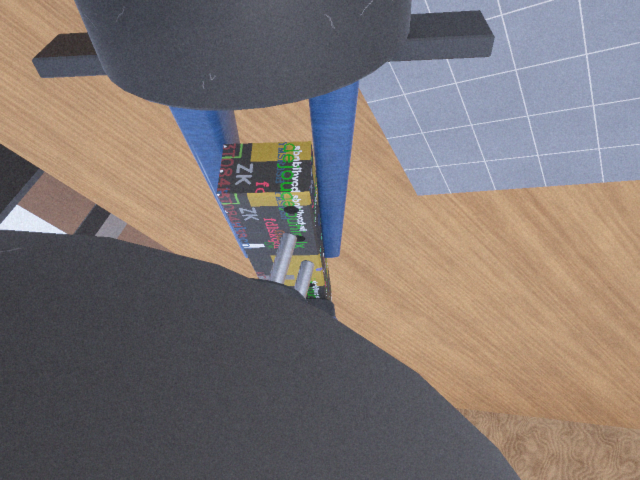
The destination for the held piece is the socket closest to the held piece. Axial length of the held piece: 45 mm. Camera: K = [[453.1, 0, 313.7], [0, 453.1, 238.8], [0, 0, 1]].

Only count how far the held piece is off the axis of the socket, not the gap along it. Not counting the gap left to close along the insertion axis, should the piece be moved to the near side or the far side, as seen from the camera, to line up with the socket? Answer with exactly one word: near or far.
far
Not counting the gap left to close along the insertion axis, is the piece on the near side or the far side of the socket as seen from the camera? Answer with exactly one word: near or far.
near
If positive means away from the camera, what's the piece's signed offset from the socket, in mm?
-5.8 mm
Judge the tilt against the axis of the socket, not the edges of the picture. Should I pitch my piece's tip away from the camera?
Yes.
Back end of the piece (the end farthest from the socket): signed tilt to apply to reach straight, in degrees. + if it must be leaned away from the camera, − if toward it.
-4.1°
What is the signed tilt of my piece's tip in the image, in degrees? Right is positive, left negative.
12.4°
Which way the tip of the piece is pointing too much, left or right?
It points too much to the right.
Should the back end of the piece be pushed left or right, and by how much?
Right, 12.4°
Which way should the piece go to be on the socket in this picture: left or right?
left
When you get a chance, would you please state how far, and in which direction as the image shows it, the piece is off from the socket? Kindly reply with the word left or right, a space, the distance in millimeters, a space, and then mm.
right 1.8 mm
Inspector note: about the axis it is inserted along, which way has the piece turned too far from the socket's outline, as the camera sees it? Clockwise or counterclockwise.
counterclockwise
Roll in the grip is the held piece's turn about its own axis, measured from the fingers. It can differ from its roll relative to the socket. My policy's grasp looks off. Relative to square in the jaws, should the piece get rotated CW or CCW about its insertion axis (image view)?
CW
